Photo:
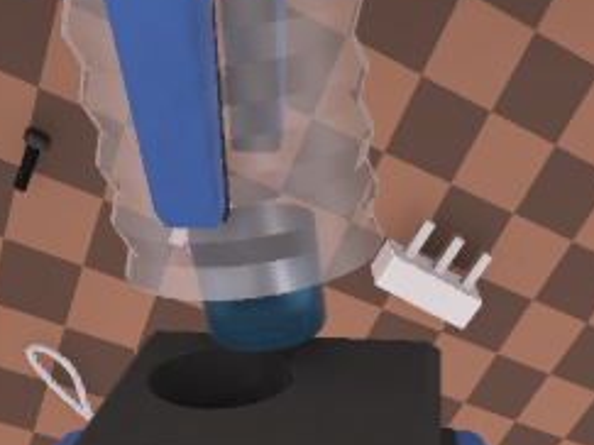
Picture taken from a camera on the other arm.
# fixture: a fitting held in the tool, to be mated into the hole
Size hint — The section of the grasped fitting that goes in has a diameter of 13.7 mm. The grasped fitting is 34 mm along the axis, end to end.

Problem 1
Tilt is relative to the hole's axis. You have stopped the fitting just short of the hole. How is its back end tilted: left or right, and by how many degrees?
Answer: Left, 6°
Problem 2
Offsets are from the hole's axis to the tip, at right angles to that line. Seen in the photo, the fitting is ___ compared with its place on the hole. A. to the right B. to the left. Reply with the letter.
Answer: A
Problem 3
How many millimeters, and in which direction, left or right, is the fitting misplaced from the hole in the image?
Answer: 5.7 mm, right
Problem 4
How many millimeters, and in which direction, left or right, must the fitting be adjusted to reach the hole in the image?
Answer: 5.7 mm, left
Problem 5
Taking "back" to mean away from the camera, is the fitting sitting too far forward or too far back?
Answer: too far back
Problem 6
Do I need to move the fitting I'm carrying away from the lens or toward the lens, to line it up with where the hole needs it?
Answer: I need to move it toward the lens.
